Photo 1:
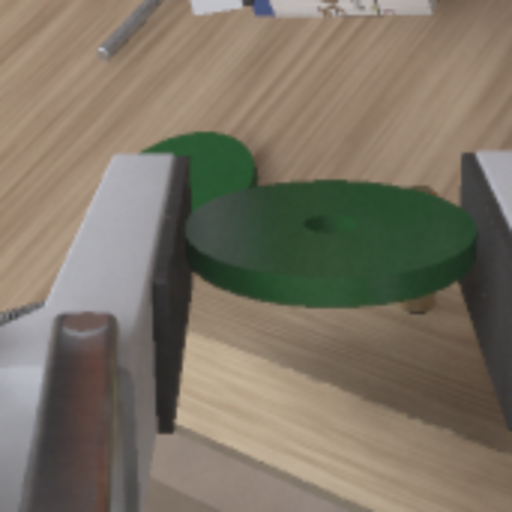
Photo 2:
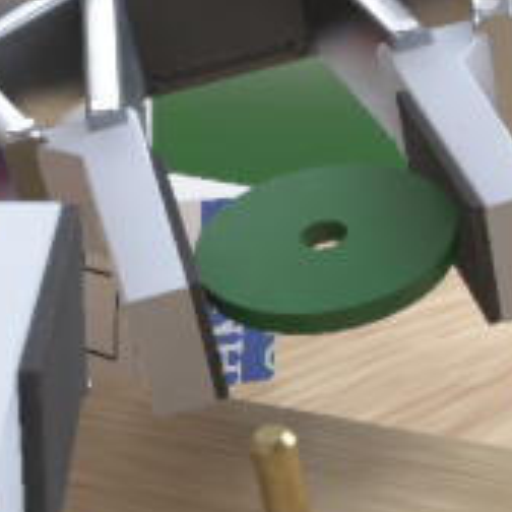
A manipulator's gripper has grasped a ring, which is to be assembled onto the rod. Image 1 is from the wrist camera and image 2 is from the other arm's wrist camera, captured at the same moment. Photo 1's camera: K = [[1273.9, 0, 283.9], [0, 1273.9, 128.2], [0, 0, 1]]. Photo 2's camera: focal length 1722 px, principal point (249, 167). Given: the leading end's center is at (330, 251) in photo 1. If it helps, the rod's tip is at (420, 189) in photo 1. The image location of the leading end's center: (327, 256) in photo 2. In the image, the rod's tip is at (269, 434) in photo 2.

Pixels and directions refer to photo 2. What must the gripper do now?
Tilt the ring's rear end 2.2° away from the camera, pivoting on its leading end. Shift the ring 13.7 mm left and 36.2 mm towards the camera. Then guide it straight on.
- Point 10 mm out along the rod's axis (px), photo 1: (422, 132)
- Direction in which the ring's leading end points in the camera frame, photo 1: [0.01, 0.96, 0.26]
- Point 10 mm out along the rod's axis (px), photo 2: (255, 375)
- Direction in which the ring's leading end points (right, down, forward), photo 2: [0.18, 0.85, 0.50]
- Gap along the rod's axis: 3.7 mm
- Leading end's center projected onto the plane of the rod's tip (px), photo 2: (331, 276)
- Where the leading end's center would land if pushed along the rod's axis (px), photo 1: (329, 276)
